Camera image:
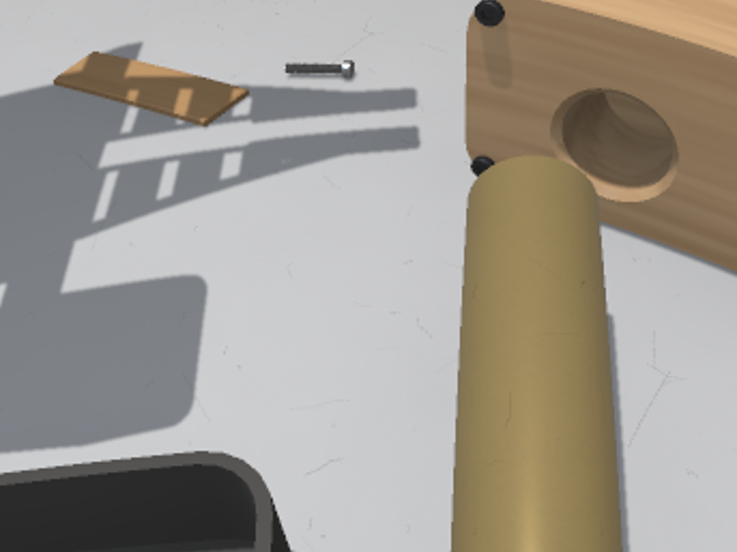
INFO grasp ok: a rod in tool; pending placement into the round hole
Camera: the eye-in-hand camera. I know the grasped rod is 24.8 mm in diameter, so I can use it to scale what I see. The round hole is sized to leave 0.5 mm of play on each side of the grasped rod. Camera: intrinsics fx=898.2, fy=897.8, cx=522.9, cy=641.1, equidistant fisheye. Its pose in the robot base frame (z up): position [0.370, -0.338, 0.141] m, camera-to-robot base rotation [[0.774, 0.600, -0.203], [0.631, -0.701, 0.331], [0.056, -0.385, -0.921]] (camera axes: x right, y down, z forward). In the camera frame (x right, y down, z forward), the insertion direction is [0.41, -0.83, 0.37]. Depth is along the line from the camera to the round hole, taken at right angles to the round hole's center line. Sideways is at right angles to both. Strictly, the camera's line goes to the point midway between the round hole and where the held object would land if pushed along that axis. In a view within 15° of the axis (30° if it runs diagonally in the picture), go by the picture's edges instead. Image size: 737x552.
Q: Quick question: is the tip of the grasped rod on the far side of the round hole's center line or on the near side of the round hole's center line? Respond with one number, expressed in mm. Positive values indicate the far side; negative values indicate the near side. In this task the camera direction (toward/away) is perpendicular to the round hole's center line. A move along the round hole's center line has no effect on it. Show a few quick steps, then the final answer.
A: Tip at [532, 198], round hole at [613, 147]
Gap along the axis ≈ 32.7 mm
Pushed straight in, it lands at [595, 118]
Its miss has a component of 12.7 px to the near side
Scale that way ≈ 3.54 px/mm
Offset = 12.7 / 3.54 = 3.6 mm
Answer: -3.6
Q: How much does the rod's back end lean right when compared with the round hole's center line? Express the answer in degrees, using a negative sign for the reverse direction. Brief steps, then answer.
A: Tip at [532, 198]
50 mm back along its center line: [535, 403]
If it were straight, that would be at [404, 374]
The difference has a component of 124.0 px right
At about 6.27 px/mm, that's 124.0 / 6.27 = 19.8 mm
Its back end leans asin(19.8 / 50) = 23° that way, so its tip points left
Answer: 23
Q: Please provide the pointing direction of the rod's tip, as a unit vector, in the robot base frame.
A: [-0.63, 0.77, 0.03]
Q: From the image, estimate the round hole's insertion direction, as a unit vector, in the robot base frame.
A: [-0.25, 0.97, 0.00]
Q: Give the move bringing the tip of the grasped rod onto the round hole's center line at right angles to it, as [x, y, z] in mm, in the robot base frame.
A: [4.8, 1.3, -5.9]
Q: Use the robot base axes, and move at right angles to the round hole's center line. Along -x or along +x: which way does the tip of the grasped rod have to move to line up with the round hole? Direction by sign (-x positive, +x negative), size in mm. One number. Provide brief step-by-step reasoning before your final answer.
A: Move right ≈ 6.9 mm, along [0.89, 0.24, -0.38]
Move to the far side ≈ 3.6 mm, along [-0.37, -0.10, -0.92]
x: 6.9 × 0.89 + 3.6 × -0.37 = 4.8 mm
Answer: -4.8
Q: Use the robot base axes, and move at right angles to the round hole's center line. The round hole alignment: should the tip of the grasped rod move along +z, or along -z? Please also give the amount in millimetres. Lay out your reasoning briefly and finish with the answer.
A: Move right ≈ 6.9 mm, along [0.89, 0.24, -0.38]
Move to the far side ≈ 3.6 mm, along [-0.37, -0.10, -0.92]
z: 6.9 × -0.38 + 3.6 × -0.92 = -5.9 mm
Answer: 5.9 mm -z
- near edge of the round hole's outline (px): [642, 110]
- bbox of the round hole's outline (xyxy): [558, 96, 669, 194]
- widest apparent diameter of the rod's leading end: 109 px
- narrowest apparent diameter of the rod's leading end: 79 px
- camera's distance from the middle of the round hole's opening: 20.5 cm
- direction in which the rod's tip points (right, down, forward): [0.00, -0.93, 0.36]
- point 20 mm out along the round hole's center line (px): [578, 194]
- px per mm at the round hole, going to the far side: 3.5
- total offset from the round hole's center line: 7.7 mm
